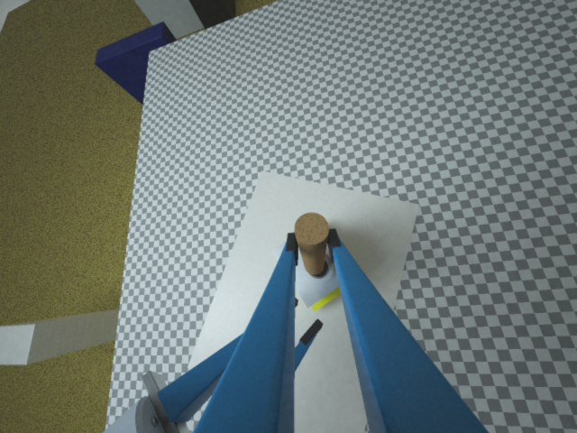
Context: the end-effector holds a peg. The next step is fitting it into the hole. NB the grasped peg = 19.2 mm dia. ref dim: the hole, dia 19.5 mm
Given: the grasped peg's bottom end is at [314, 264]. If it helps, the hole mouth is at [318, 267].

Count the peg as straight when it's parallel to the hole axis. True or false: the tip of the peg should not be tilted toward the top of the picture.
False

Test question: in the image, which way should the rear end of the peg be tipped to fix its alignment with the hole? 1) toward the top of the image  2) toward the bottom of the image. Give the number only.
2

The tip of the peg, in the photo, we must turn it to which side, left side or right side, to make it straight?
right

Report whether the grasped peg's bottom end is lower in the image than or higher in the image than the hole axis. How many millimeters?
2 mm higher

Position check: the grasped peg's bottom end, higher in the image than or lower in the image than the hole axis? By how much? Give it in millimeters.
2 mm higher

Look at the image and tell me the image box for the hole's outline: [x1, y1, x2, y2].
[308, 257, 328, 277]

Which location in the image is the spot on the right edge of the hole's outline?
[328, 266]

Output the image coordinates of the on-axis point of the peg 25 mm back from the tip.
[313, 259]

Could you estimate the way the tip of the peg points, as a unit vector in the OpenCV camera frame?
[0.13, 0.39, 0.91]

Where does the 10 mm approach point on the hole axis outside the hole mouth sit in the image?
[317, 266]

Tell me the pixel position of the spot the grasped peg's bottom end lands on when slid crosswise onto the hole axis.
[317, 266]

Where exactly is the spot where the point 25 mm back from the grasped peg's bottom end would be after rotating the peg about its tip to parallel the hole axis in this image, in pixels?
[310, 263]

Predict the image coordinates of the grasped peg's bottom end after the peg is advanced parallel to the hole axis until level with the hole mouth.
[314, 265]
